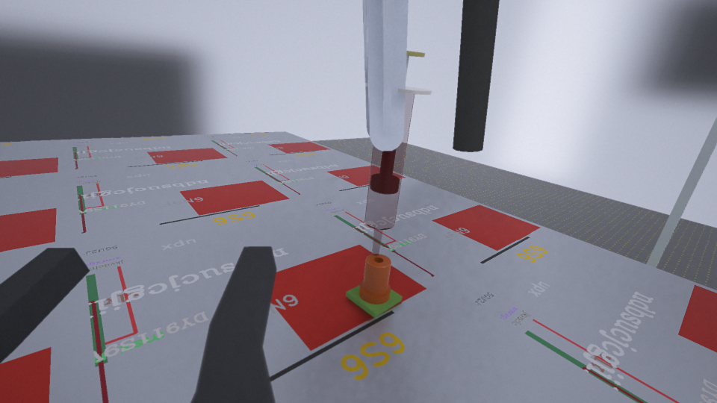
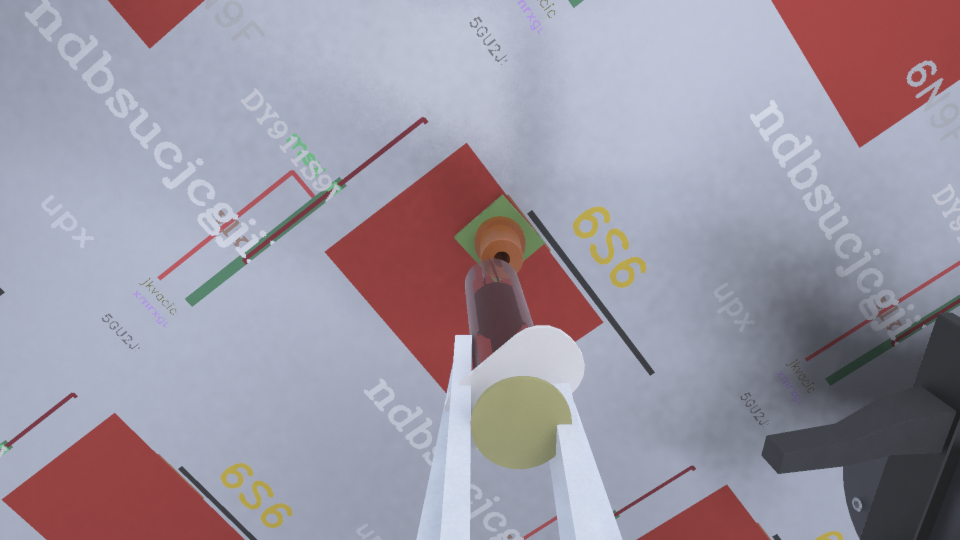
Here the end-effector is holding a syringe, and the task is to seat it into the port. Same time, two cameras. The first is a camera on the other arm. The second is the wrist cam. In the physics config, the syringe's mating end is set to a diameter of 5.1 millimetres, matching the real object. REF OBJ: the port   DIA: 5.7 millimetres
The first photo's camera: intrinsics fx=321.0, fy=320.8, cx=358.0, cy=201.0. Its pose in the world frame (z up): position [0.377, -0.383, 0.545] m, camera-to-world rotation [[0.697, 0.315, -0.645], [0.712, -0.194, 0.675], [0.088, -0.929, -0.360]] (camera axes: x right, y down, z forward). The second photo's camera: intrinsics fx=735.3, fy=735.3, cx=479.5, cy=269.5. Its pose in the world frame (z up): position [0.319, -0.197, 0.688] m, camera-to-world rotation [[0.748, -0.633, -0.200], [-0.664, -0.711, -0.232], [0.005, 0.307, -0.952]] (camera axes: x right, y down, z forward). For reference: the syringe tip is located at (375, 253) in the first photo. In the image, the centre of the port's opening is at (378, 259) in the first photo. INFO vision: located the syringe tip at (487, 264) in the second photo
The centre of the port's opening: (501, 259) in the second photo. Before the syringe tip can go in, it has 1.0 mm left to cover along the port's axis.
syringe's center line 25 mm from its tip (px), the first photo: (380, 215)
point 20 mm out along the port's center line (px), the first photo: (382, 228)
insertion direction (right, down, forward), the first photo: [-0.09, 0.93, 0.36]
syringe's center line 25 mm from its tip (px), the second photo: (492, 288)
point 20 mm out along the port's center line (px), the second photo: (503, 278)
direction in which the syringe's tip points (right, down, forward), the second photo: [-0.05, -0.31, 0.95]
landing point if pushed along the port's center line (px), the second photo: (487, 263)
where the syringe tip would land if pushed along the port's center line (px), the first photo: (375, 255)

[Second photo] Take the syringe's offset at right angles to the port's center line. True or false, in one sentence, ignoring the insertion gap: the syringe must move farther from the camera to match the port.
False, it must not move farther from the camera.

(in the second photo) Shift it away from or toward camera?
Toward

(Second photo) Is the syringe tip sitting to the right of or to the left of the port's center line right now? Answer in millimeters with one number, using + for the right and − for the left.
-5

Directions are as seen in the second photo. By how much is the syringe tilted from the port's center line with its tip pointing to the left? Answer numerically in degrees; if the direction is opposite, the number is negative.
2.8
